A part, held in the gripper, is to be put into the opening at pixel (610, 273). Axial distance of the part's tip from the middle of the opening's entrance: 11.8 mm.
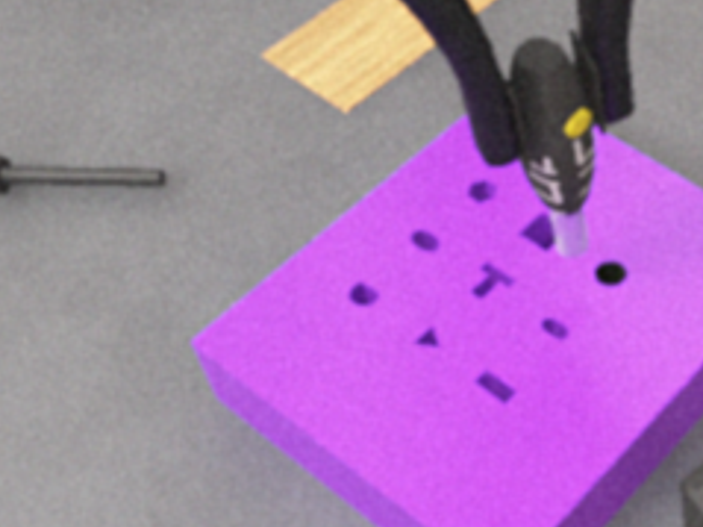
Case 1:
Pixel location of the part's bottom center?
(573, 245)

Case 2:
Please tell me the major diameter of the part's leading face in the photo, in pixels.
32

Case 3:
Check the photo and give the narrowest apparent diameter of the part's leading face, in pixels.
25

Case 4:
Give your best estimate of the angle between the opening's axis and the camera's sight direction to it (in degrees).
37

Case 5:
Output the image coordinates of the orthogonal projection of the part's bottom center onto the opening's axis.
(610, 238)

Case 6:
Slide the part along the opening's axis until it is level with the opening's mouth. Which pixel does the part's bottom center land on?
(574, 280)

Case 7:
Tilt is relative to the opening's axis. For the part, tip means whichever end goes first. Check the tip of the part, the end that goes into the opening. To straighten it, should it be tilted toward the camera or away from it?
Toward the camera

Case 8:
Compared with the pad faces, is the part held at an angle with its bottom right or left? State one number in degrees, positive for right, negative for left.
0

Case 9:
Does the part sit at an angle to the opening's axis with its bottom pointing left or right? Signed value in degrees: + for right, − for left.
5

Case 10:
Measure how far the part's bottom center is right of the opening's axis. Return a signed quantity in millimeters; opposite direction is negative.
-7.7

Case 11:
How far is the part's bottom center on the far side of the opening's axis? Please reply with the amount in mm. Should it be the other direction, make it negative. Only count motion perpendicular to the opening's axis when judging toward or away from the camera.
-1.6

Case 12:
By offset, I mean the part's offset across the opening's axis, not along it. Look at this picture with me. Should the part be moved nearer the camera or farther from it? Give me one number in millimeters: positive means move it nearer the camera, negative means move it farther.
-1.6 mm
